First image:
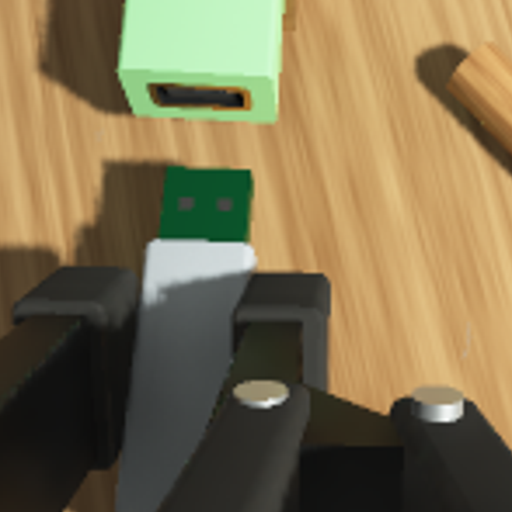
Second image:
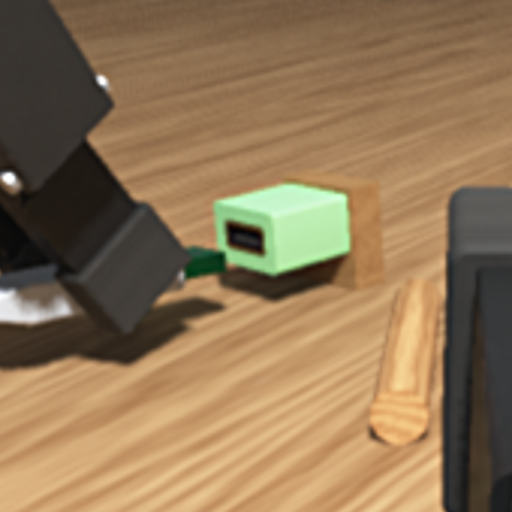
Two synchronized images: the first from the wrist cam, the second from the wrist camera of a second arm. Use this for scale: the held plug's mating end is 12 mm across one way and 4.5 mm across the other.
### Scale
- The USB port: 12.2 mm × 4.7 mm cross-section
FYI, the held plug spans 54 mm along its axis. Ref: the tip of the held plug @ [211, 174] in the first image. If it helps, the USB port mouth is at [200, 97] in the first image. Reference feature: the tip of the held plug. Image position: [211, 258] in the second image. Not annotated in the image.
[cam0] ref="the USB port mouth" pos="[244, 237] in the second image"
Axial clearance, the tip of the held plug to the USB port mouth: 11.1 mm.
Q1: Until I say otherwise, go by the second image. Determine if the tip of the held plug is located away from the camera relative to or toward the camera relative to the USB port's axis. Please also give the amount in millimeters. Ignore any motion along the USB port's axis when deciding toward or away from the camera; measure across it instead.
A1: Toward, 1.4 mm

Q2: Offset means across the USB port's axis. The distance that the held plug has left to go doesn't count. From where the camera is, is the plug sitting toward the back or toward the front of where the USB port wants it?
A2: front

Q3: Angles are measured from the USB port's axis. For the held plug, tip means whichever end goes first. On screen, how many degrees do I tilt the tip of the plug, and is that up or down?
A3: 3°, up

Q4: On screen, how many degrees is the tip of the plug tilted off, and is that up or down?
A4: 3°, down
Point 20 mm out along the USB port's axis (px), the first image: [190, 226]
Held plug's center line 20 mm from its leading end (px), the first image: [198, 305]
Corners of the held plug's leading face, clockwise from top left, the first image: [165, 165], [251, 168], [255, 183], [171, 179]
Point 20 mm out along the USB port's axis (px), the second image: [171, 257]
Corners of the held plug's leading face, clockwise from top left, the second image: [194, 245], [226, 251], [228, 271], [195, 265]
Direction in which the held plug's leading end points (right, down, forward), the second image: [0.71, -0.17, 0.69]
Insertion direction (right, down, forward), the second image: [0.70, -0.22, 0.68]
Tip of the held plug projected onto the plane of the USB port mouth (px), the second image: [251, 247]
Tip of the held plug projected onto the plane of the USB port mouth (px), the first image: [216, 104]
